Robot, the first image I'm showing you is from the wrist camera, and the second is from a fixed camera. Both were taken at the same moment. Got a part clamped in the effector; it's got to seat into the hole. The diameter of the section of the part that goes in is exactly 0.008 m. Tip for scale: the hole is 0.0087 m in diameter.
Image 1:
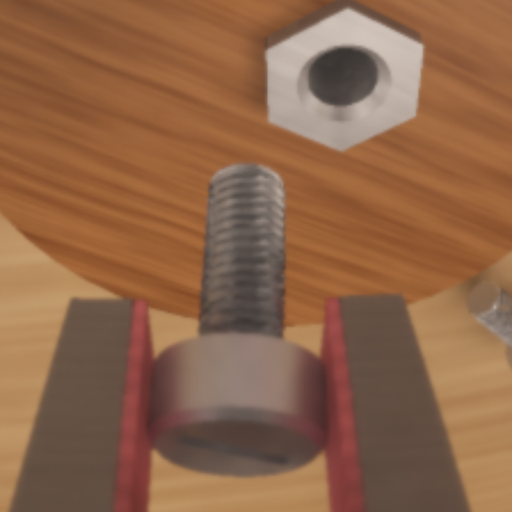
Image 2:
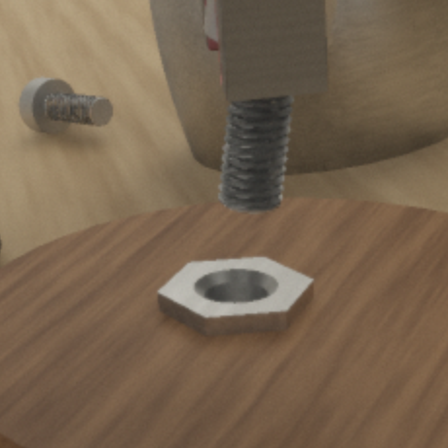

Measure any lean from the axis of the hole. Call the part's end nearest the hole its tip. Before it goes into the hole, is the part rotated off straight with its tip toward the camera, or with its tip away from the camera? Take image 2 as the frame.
It's rotated with its tip away from the camera.
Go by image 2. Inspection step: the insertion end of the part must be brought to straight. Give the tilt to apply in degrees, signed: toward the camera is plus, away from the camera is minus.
2°
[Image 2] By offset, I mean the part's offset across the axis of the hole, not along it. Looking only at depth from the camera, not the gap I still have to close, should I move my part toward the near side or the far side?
Toward the far side.
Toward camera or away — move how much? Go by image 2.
12 mm away from the camera.
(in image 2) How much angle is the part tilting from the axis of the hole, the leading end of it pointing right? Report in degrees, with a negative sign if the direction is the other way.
-7
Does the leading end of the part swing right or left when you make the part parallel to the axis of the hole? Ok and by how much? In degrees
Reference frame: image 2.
right, 7°
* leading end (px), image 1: [247, 186]
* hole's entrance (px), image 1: [344, 84]
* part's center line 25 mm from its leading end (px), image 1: [237, 410]
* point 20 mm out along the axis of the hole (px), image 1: [365, 203]
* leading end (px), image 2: [249, 202]
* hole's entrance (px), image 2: [235, 285]
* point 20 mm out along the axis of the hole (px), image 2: [232, 144]
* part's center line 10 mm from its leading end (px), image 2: [257, 126]
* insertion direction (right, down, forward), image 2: [0.04, 0.93, 0.37]
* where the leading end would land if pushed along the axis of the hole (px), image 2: [252, 322]
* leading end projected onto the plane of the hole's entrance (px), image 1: [244, 90]
